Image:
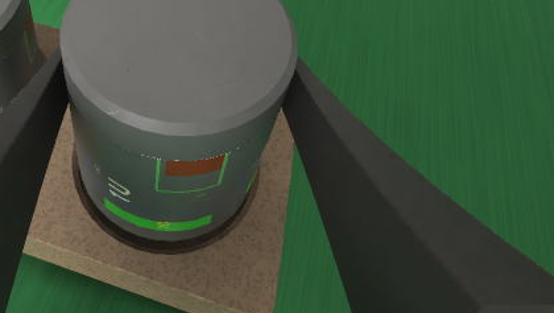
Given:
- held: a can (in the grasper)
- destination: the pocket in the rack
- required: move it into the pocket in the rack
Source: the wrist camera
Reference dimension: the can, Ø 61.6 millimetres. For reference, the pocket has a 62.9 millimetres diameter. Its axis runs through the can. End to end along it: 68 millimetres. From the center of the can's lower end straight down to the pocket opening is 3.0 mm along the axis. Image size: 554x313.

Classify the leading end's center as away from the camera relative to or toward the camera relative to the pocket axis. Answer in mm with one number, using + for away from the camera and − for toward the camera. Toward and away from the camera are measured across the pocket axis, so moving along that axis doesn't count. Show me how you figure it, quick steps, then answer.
Leading end at (166, 149), pocket at (166, 153)
Gap along the axis ≈ 3.0 mm
Pushed straight in, it lands at (166, 153)
Its miss has a component of 0.8 px toward the camera
Scale that way ≈ 2.64 px/mm
Offset = 0.8 / 2.64 = 0.3 mm
Answer: -0.3

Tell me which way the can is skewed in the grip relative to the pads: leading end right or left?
Left
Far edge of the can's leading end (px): (174, 81)
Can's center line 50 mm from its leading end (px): (175, 64)
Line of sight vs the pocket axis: 27°
